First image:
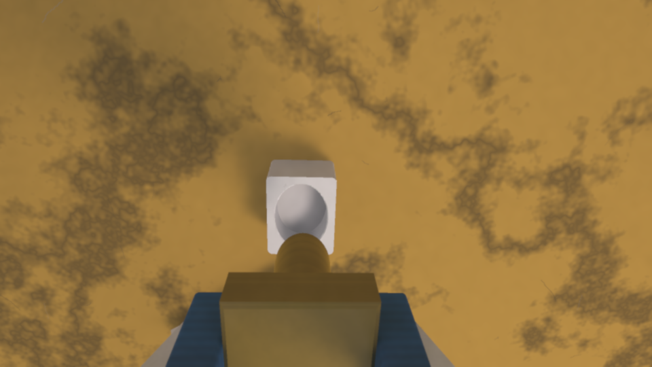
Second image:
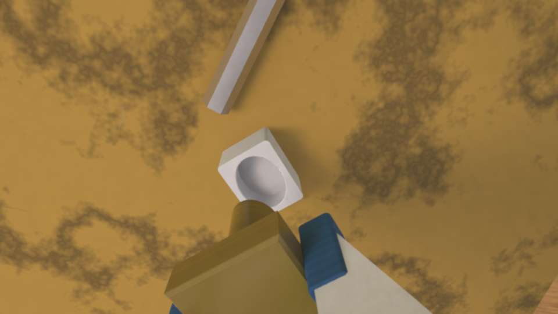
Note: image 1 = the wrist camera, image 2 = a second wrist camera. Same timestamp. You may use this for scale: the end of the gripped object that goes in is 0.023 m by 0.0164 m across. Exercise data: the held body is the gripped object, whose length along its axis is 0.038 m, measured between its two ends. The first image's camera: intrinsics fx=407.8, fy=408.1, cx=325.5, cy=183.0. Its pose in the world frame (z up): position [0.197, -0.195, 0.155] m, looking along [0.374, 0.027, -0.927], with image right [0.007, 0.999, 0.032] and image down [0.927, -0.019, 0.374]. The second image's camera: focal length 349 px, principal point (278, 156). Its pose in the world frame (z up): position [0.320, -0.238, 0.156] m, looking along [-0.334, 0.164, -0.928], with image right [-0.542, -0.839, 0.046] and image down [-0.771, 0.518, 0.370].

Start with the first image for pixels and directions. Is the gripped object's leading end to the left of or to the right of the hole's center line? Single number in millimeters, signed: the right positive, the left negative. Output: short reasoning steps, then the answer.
Tip at (302, 266), hole at (301, 217)
Gap along the axis ≈ 32.4 mm
Pushed straight in, it lands at (304, 217)
Its miss has a component of 3.3 px to the right
Scale that way ≈ 2.69 px/mm
Offset = 3.3 / 2.69 = 1.2 mm
Answer: 1.2
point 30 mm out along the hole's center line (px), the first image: (298, 261)
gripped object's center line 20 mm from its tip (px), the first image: (301, 310)
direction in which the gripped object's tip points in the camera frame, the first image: [-0.04, -0.37, 0.93]
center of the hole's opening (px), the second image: (261, 183)
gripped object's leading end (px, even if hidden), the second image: (258, 225)
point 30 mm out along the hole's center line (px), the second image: (261, 220)
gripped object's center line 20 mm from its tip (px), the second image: (257, 263)
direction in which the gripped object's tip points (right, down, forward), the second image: [-0.04, -0.37, 0.93]
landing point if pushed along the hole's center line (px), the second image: (259, 184)
